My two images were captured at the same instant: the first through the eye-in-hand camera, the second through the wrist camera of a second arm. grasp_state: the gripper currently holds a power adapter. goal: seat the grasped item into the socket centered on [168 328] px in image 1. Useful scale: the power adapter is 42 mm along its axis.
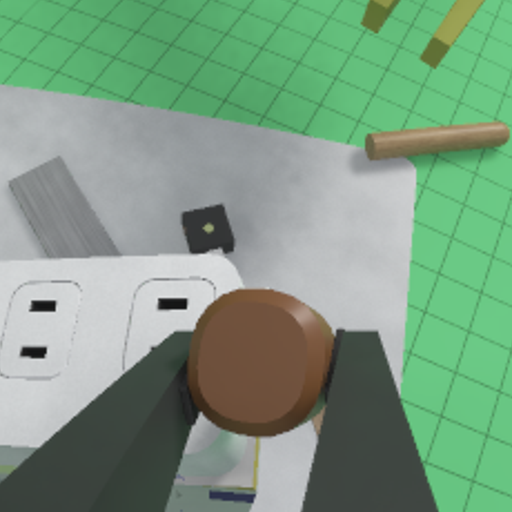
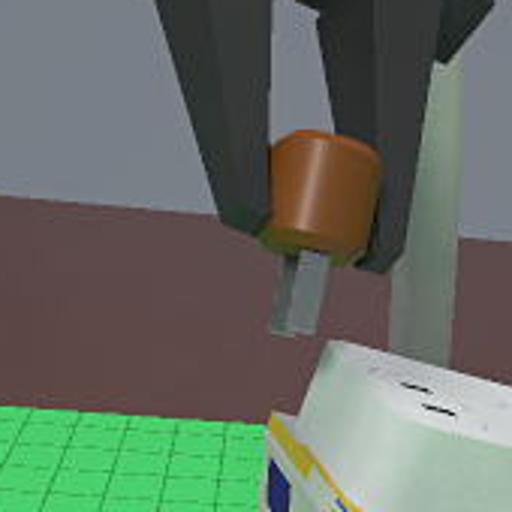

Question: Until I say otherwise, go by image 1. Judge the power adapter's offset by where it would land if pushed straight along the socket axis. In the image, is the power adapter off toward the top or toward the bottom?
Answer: Bottom
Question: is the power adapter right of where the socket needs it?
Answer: yes
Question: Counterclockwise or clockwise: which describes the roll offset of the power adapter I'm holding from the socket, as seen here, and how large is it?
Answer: Clockwise, 7.7°.
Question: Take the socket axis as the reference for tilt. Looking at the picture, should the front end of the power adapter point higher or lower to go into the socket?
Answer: lower
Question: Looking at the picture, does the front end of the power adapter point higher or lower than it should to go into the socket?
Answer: higher
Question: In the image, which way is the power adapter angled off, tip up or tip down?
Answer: Tip up
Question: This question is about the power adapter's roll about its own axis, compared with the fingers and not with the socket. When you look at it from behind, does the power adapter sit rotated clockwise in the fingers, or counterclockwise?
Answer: clockwise
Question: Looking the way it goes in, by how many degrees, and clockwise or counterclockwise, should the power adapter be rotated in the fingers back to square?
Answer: It should be rotated 7.7° counterclockwise back to square.
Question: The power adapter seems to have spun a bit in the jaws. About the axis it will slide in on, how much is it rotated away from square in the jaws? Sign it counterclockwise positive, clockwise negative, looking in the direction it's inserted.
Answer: -7.7°
